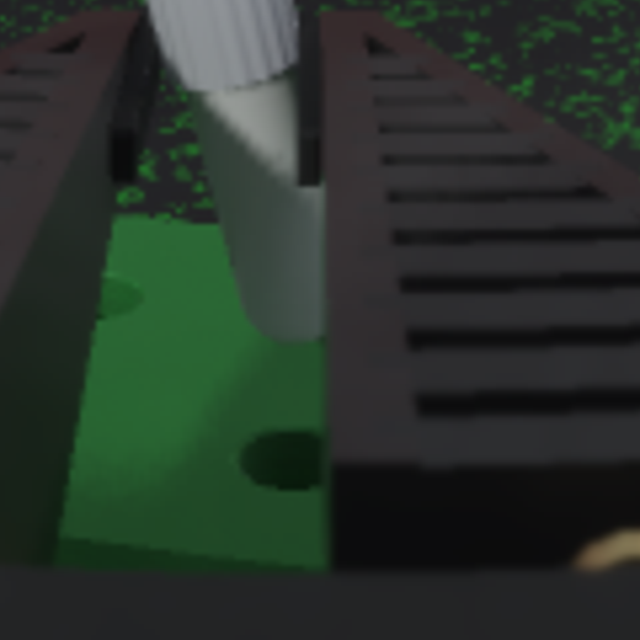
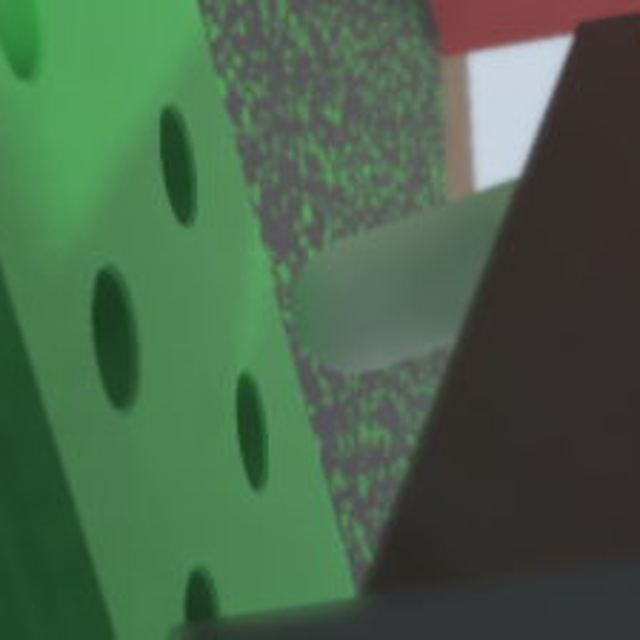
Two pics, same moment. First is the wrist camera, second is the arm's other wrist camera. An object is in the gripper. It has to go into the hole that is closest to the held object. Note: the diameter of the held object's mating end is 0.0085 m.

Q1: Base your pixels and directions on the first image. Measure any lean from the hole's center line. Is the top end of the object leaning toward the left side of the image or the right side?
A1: Left side
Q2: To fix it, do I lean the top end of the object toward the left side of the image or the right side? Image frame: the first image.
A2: Right side
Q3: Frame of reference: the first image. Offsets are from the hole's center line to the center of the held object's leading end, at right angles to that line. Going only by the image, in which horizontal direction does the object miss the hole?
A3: Rightward
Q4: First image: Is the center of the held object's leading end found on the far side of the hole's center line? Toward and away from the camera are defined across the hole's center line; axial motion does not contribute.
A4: no
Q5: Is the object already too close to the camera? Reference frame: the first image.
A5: Yes
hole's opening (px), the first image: (293, 457)
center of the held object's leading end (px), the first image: (304, 336)
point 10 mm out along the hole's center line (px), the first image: (292, 355)
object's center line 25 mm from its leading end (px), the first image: (233, 53)
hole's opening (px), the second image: (116, 338)
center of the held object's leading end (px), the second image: (297, 326)
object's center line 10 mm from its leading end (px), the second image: (434, 277)
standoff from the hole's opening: 12.3 mm
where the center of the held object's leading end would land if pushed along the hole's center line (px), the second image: (119, 356)
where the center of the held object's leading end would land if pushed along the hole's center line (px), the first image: (304, 461)
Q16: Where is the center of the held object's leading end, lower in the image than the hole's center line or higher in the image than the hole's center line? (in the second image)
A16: lower
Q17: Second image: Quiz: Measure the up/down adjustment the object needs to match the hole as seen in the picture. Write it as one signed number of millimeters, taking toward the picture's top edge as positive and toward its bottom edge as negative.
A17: +1.2 mm
